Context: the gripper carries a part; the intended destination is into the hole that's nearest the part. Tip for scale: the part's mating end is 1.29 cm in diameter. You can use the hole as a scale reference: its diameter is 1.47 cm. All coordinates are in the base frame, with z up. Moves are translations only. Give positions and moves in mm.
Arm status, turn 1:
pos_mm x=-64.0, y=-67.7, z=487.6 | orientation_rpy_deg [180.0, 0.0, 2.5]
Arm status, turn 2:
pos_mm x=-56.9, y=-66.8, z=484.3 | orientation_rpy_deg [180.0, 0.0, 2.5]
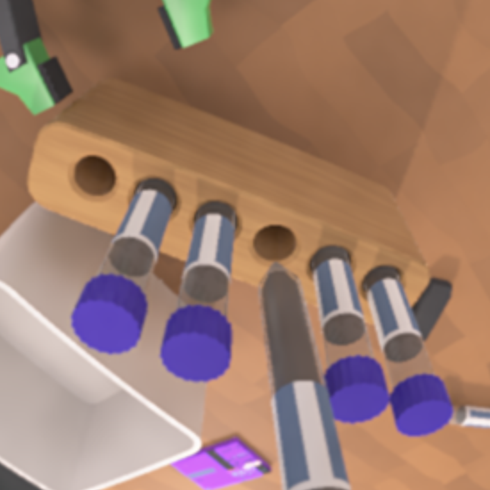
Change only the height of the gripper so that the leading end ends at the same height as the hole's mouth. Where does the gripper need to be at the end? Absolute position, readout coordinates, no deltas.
x=-56.9, y=-66.8, z=472.7
